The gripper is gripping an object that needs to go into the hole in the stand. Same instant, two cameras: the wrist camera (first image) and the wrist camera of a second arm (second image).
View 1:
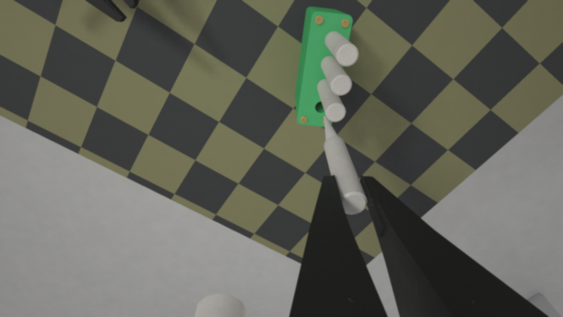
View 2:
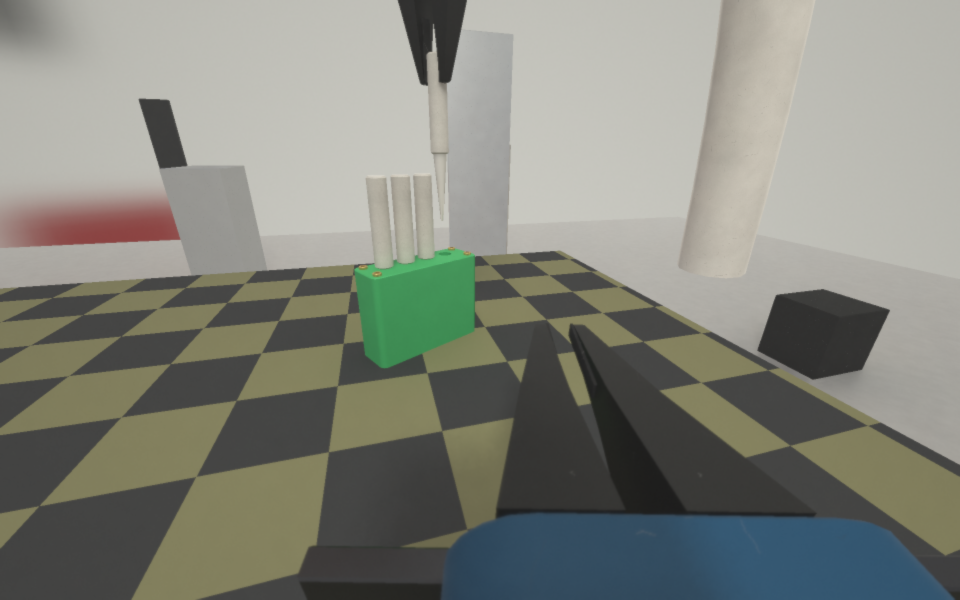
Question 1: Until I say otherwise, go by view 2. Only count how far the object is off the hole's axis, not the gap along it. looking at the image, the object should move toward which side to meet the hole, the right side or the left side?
the right side
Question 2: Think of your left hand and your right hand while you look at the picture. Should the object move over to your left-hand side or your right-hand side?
It should move over to the right-hand side.
